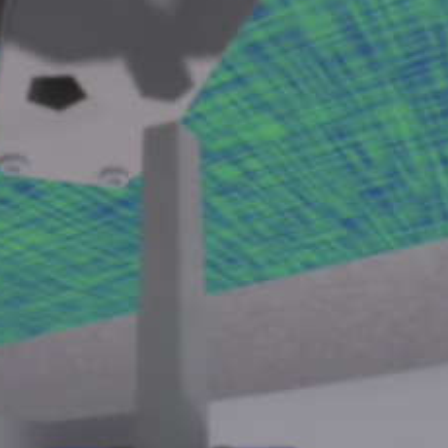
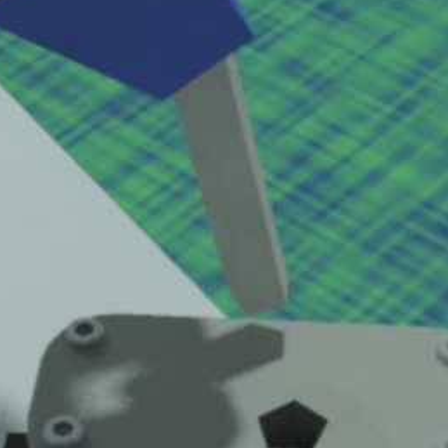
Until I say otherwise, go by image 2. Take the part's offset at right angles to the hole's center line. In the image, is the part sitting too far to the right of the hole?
No
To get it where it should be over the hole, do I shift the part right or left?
right
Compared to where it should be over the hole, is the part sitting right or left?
left
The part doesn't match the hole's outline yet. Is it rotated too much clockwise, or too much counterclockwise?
It's rotated too much counterclockwise.
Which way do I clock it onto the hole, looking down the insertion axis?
Clockwise
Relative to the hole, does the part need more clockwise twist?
Yes.
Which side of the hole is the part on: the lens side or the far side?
the far side
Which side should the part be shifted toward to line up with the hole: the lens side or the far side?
the lens side
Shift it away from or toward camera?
Toward
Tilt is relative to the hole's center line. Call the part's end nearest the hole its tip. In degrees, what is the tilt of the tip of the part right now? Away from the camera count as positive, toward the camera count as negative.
+4°
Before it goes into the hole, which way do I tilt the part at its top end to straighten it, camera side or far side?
Far side
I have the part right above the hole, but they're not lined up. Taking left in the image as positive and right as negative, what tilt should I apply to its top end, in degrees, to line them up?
-9°
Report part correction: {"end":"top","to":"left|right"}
{"end":"top","to":"right"}
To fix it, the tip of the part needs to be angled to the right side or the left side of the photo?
It needs to be angled to the left side.
